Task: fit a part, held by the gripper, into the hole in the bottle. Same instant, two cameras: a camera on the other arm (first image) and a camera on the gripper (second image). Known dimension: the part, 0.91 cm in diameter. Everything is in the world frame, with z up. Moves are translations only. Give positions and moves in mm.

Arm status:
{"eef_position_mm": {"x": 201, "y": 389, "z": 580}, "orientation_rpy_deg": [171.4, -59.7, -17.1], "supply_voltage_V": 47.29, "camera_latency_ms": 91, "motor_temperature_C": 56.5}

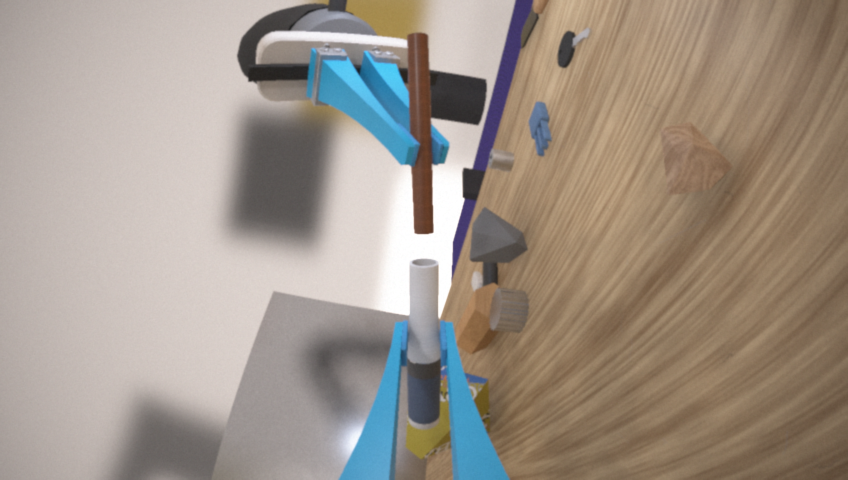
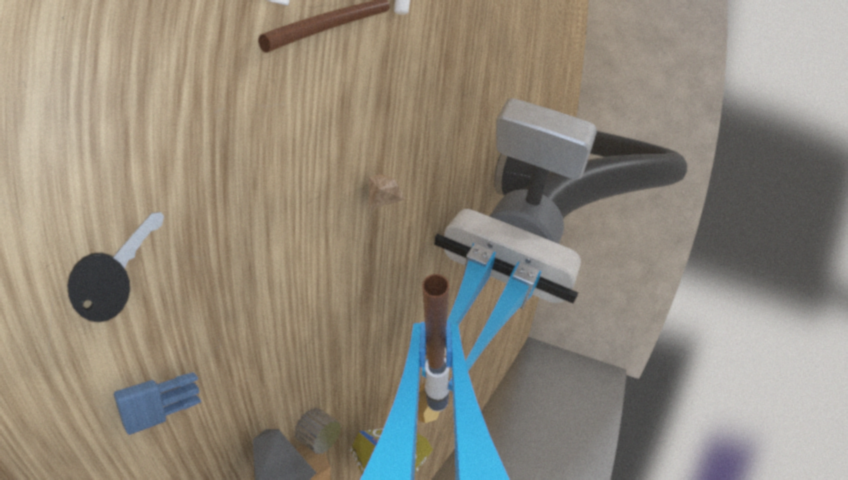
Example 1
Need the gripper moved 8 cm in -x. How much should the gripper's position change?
{"x": -80, "y": 0, "z": 0}
